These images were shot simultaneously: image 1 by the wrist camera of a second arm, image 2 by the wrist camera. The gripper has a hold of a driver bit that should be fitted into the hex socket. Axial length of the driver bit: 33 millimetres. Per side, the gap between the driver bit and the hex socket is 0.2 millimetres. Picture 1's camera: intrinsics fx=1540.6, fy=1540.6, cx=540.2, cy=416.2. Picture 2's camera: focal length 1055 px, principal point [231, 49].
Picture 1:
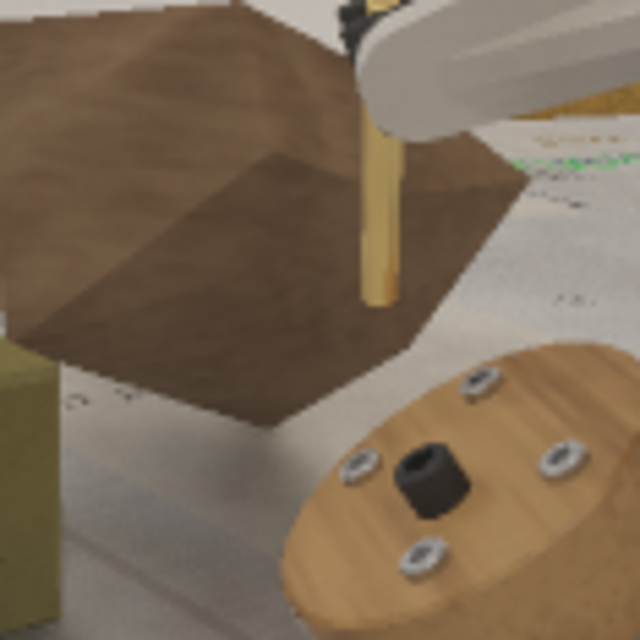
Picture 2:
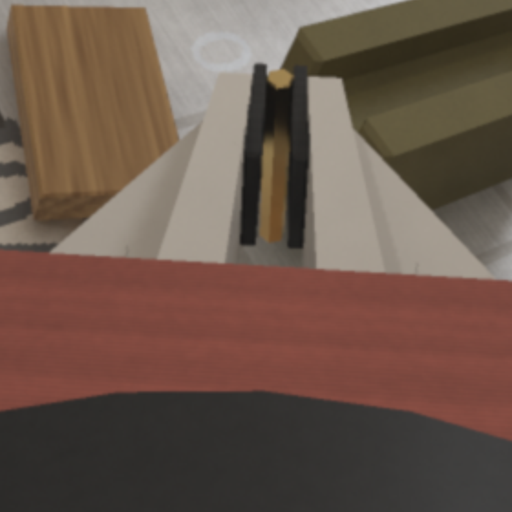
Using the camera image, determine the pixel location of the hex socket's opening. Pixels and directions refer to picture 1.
[418, 461]
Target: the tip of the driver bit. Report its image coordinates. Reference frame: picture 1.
[379, 299]
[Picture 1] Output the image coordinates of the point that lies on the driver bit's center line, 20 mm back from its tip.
[382, 126]
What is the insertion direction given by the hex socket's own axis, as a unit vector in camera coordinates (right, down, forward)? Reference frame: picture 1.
[0.47, 0.76, 0.45]
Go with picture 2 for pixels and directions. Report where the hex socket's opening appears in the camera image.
[238, 325]
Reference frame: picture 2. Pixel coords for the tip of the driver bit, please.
[272, 234]
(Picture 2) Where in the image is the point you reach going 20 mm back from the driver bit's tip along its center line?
[276, 143]
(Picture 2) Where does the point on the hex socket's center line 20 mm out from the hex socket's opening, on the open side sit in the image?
[262, 208]
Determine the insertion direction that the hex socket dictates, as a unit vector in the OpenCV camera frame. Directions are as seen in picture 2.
[-0.18, 0.96, 0.19]
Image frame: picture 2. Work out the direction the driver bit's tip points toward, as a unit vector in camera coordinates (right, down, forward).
[-0.01, 0.74, 0.67]
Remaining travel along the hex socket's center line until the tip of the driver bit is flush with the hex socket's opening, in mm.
18 mm
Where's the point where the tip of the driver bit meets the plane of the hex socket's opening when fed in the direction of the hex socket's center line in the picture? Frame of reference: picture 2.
[249, 345]
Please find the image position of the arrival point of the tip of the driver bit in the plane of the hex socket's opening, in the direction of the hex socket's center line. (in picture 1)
[463, 429]
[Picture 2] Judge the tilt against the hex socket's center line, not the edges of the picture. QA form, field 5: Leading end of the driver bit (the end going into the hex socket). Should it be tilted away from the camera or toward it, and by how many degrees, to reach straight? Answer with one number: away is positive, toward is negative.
-32°
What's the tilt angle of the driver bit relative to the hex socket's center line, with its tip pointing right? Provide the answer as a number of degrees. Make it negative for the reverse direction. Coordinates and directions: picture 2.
6
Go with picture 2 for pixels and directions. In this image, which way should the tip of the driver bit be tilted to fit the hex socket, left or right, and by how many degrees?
Left, 6 degrees
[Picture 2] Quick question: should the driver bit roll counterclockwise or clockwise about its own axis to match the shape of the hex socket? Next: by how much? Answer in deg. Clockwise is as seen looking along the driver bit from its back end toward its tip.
Hard to tell from this view: somewhere between 27 degrees clockwise and 7 degrees counterclockwise. A closer look or another angle would help.
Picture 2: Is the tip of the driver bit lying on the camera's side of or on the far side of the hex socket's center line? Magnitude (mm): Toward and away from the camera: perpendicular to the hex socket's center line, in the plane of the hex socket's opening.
6 mm to the camera's side
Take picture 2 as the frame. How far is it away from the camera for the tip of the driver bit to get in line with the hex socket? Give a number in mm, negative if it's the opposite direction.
6
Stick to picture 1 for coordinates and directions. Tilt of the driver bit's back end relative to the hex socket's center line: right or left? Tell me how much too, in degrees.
29 degrees right
